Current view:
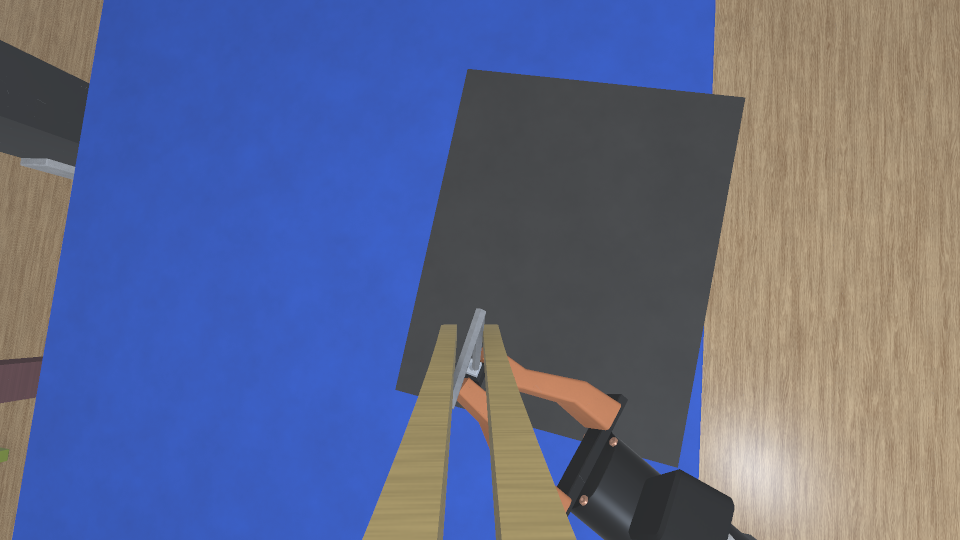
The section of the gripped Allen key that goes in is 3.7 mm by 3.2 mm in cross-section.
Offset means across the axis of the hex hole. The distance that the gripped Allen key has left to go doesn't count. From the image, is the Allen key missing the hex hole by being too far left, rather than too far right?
No
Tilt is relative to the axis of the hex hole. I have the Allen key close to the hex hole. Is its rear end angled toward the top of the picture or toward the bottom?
Bottom
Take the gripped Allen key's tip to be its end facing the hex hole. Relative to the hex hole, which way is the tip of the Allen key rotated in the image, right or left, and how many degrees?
Left, 5 degrees
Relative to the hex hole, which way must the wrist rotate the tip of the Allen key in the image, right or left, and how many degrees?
Right, 5 degrees
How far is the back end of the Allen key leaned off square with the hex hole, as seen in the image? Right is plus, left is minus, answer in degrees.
5°
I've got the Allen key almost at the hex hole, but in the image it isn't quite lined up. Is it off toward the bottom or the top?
bottom
